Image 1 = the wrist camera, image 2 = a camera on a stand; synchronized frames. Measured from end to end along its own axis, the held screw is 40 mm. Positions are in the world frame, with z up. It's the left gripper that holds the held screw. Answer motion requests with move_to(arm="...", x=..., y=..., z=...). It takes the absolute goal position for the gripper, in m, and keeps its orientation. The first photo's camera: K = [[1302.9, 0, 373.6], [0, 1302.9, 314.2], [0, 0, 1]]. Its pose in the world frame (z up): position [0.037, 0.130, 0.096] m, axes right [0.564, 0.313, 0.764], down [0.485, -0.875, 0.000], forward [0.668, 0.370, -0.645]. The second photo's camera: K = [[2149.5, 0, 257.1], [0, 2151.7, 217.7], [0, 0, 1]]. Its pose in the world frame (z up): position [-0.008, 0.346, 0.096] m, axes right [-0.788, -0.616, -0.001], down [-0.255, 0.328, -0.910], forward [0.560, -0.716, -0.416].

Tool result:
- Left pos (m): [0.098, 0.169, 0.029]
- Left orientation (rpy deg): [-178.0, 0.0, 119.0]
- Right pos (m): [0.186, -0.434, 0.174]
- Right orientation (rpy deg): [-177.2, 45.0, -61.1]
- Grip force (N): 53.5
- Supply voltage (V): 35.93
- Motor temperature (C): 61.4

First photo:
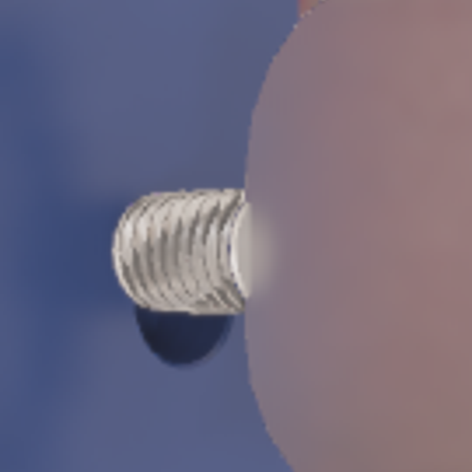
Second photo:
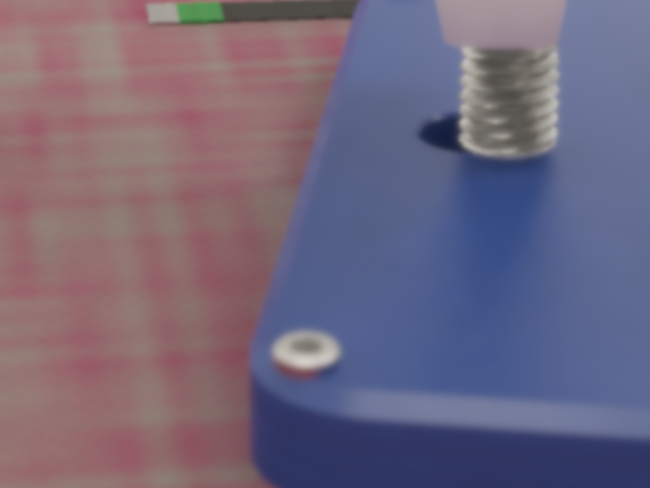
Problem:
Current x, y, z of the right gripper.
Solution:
[0.186, -0.434, 0.174]

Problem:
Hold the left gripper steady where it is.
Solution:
move_to(arm="left", x=0.098, y=0.169, z=0.029)

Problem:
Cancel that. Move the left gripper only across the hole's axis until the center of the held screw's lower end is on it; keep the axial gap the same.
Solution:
move_to(arm="left", x=0.104, y=0.167, z=0.029)
